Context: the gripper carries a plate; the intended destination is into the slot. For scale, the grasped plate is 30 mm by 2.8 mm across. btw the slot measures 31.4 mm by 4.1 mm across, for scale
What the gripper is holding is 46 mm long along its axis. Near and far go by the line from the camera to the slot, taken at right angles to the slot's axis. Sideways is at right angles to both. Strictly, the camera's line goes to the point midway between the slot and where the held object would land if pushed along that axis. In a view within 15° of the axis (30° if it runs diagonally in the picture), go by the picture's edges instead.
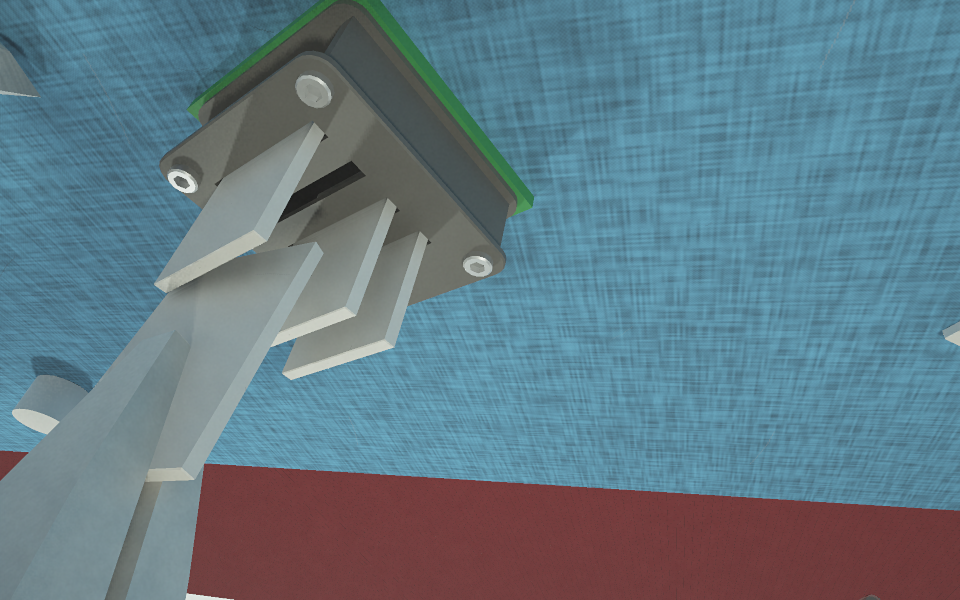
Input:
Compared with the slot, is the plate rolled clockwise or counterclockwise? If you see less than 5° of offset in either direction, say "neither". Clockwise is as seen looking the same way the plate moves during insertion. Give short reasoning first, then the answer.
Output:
Across its tip, its midline runs from (249, 254) to (257, 265)
Matched to the slot, that would run from (248, 254) to (259, 264)
So it's rolled about 14° clockwise
Answer: clockwise
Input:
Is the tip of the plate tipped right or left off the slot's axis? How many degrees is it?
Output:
4° right
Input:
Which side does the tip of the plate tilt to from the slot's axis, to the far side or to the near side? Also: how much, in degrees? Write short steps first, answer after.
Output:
If it were straight, the plate would be seen about 55° from end-on
It's seen about 50° from end-on
Its rear end leans 55 - 50 = 5° to the near side, so its tip points to the far side
Answer: 5° to the far side
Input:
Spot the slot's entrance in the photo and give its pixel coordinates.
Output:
(306, 197)
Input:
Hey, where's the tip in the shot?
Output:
(253, 259)
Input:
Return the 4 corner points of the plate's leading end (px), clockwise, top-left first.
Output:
(189, 266), (316, 240), (324, 252), (197, 277)
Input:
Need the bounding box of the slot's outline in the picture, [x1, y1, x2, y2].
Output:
[252, 160, 366, 228]
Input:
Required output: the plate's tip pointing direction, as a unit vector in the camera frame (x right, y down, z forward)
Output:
[0.18, -0.68, 0.71]
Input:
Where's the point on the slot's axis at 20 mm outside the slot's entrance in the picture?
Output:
(269, 268)
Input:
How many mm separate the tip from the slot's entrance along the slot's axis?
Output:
19.2 mm
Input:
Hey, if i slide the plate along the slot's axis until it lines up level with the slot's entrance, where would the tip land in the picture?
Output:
(290, 192)
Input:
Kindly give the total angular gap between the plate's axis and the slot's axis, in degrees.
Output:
7
